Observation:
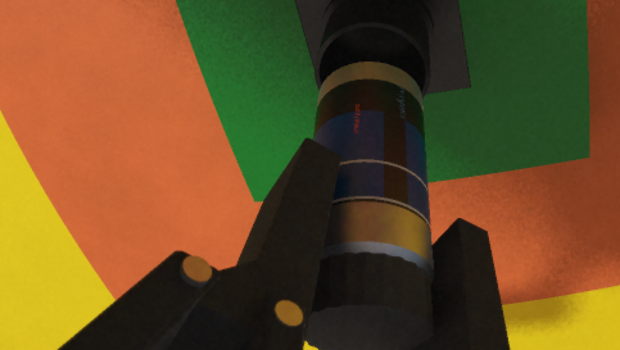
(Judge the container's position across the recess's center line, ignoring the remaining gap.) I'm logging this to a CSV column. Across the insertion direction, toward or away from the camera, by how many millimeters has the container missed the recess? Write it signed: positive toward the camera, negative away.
-3.4
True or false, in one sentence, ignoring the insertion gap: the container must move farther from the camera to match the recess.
False, it must not move farther from the camera.
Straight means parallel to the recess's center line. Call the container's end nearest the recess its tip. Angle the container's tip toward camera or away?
away
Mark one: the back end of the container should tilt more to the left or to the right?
left
